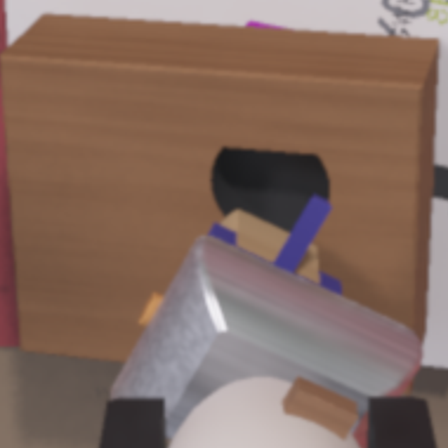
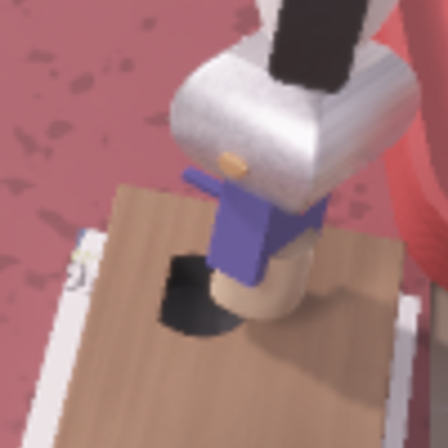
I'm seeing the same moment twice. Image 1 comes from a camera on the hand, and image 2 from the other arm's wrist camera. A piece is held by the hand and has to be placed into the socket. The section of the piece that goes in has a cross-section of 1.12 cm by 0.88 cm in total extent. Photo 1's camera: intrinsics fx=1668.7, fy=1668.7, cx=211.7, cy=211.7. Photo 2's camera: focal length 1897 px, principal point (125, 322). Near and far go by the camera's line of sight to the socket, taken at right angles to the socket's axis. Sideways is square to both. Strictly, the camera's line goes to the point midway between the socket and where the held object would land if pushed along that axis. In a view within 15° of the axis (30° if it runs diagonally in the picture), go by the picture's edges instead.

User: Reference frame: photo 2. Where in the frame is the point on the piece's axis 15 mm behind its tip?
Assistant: (279, 183)
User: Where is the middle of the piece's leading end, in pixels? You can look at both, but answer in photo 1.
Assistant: (263, 250)
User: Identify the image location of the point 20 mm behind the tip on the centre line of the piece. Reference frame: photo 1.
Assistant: (264, 347)
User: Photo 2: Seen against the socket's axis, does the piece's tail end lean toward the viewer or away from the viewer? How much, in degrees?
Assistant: 12.6° away
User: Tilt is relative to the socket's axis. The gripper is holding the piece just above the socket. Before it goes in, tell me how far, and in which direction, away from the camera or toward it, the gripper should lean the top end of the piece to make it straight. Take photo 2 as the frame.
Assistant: 12.6 degrees, toward the camera
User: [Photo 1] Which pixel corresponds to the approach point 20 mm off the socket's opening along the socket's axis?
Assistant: (225, 270)
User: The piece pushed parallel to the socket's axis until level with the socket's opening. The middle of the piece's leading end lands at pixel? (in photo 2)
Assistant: (249, 306)
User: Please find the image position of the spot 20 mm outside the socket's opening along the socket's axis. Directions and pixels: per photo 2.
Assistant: (222, 176)
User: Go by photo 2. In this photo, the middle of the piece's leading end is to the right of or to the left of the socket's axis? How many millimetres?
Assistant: 6 mm right
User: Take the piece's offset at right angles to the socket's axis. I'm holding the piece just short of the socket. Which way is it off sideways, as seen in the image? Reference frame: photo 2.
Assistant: Right.
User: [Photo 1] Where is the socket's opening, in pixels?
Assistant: (269, 185)
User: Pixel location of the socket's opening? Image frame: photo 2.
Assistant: (197, 295)
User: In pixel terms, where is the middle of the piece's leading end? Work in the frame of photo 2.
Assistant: (253, 291)
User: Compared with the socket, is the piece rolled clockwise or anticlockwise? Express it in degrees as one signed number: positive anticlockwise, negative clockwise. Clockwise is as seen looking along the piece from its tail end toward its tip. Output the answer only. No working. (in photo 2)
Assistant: -27.8
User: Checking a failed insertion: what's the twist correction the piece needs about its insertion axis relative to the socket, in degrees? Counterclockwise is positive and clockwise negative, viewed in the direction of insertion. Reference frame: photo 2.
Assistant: 27.8°
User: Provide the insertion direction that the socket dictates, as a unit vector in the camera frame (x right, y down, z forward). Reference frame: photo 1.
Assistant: [0.24, -0.41, 0.88]
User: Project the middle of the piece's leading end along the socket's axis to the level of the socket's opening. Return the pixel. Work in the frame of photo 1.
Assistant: (268, 239)
